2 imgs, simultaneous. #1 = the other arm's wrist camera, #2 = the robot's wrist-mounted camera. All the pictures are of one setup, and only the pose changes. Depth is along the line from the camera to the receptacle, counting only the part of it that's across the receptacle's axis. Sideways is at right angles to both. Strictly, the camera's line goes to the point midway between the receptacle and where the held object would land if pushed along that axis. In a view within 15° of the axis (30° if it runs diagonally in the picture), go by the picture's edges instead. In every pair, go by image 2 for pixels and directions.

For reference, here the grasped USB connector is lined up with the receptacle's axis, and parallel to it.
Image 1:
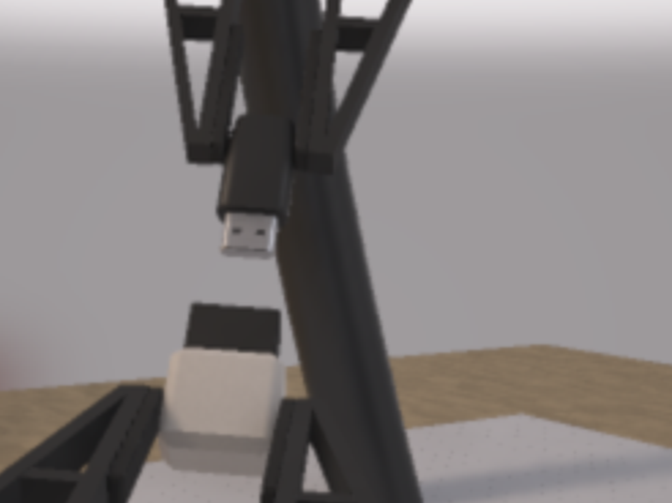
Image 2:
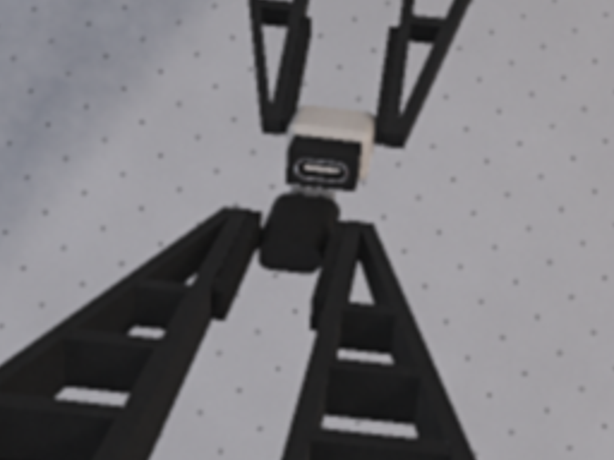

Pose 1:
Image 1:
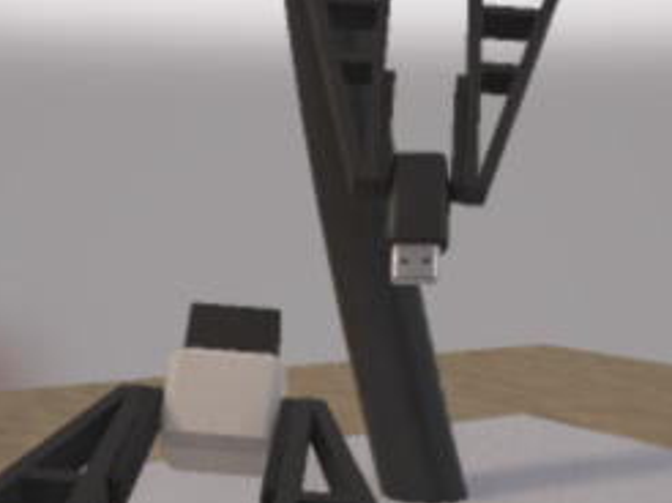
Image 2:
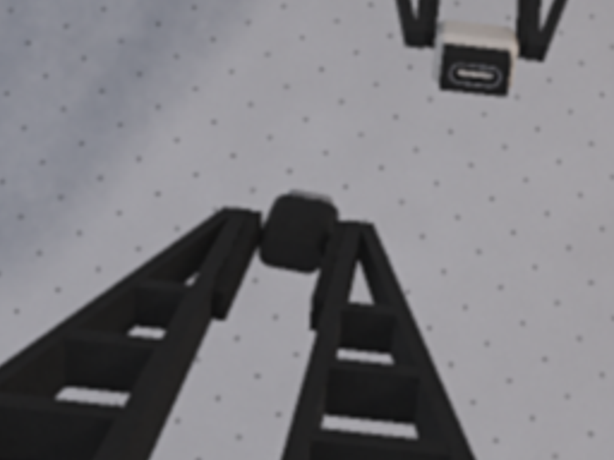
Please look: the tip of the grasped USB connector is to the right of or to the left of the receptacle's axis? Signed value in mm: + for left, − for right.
+25
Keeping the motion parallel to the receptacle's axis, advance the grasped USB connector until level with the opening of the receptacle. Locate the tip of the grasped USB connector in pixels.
[326, 155]

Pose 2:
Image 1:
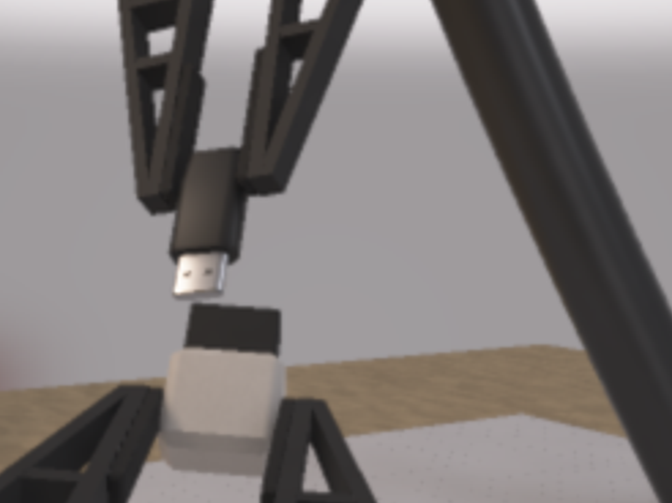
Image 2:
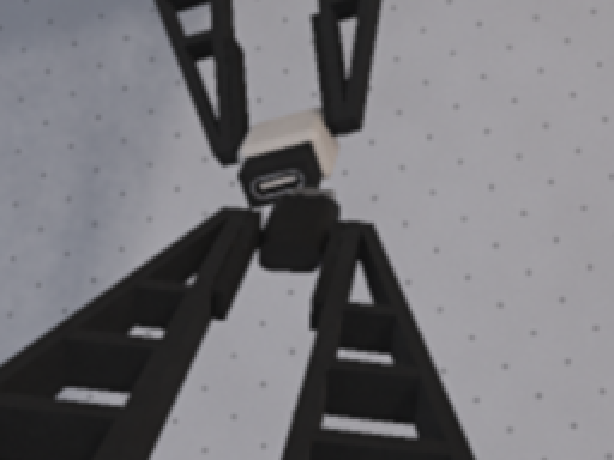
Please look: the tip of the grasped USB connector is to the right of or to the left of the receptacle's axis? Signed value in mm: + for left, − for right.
-7
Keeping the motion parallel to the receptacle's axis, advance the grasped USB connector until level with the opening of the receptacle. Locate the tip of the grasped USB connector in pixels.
[316, 184]

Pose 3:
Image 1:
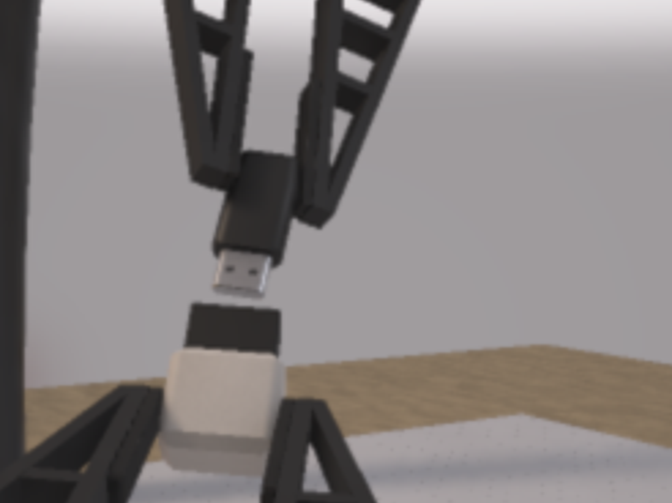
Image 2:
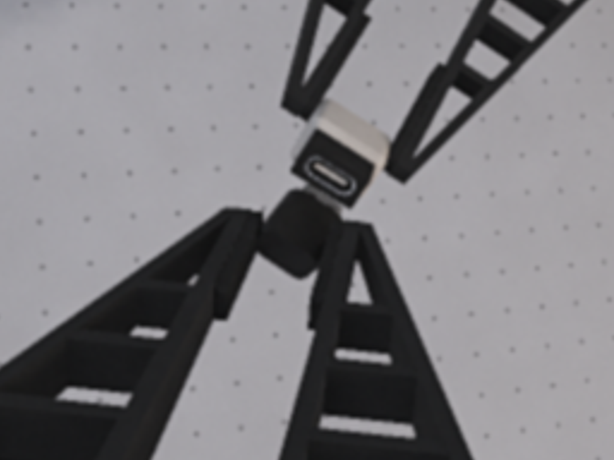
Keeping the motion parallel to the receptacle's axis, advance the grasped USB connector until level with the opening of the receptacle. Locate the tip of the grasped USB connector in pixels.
[327, 188]
